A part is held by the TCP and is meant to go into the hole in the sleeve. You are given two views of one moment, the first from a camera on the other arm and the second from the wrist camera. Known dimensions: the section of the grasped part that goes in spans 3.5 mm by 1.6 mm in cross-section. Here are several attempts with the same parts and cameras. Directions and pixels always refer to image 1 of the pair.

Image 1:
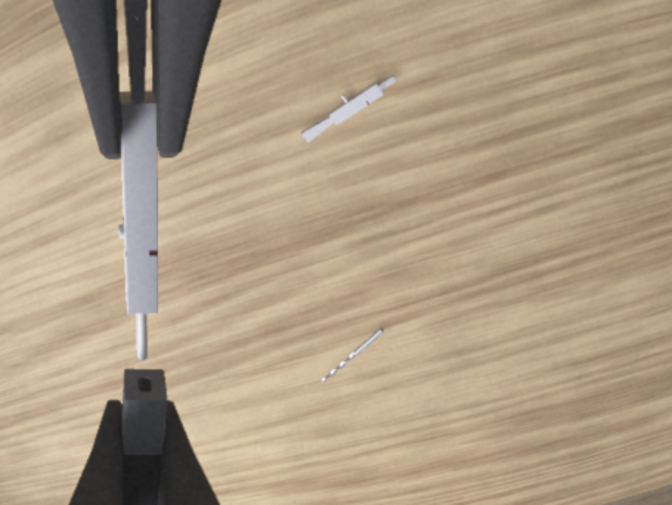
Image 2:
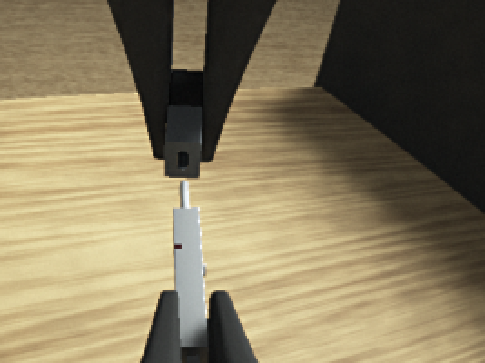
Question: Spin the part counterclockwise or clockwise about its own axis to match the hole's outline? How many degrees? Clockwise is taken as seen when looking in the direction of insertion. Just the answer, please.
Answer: 1° clockwise
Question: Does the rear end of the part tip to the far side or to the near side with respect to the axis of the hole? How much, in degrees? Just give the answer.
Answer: 4° to the near side
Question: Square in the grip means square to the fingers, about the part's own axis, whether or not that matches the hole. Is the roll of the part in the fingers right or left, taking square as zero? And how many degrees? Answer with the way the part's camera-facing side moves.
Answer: 1° right
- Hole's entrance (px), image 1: (145, 384)
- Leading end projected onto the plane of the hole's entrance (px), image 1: (141, 369)

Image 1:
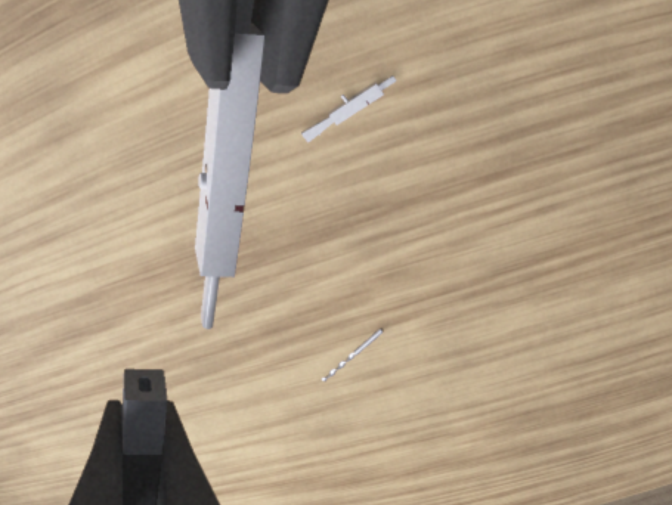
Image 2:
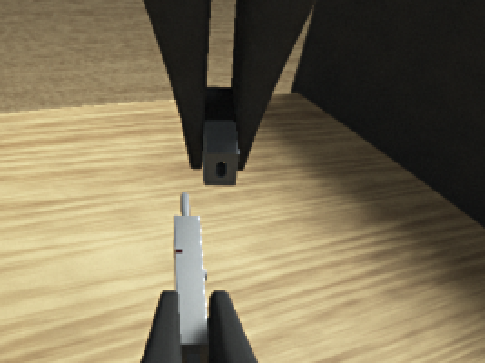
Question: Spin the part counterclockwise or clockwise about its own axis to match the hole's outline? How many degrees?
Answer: 0°
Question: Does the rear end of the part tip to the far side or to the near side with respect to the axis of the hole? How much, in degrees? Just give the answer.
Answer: 7° to the near side
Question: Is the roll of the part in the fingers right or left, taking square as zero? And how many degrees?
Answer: 0°
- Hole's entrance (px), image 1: (145, 384)
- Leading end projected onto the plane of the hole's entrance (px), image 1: (197, 401)
